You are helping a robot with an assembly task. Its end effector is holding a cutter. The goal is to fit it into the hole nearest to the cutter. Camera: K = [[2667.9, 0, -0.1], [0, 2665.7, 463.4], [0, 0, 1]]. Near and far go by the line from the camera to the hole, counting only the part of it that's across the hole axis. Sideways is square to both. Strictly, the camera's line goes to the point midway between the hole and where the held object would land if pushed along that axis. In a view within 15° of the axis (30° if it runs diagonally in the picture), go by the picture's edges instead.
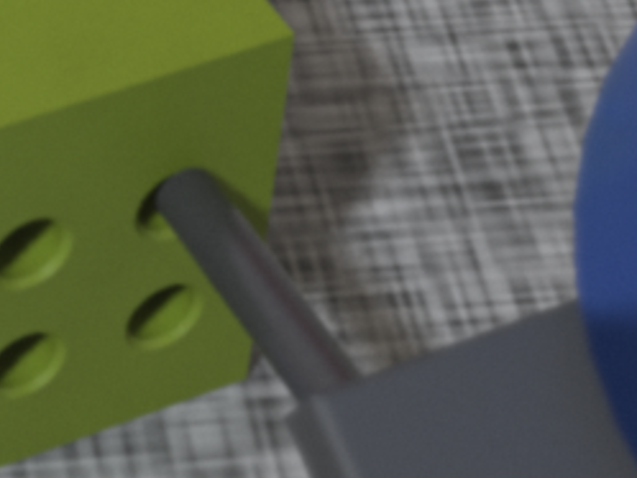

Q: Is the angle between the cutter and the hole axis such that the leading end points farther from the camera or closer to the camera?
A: Farther
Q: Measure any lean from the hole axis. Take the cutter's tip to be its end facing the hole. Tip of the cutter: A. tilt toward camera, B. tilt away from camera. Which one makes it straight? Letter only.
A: A
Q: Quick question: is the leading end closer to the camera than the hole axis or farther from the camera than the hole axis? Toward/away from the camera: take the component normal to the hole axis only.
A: Closer
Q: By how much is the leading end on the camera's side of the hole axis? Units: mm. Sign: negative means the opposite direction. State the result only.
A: 2.1
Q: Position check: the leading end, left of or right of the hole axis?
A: Right
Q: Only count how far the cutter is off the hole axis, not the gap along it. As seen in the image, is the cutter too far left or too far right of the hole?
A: Too far right
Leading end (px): (181, 189)
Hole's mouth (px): (175, 205)
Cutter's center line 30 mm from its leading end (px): (316, 370)
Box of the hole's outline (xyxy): [141, 174, 210, 235]
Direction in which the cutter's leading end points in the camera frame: [-0.41, -0.67, 0.62]
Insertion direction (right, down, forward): [-0.44, -0.69, 0.57]
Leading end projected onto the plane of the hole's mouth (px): (180, 187)
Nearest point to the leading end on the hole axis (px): (177, 207)
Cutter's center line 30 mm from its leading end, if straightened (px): (324, 376)
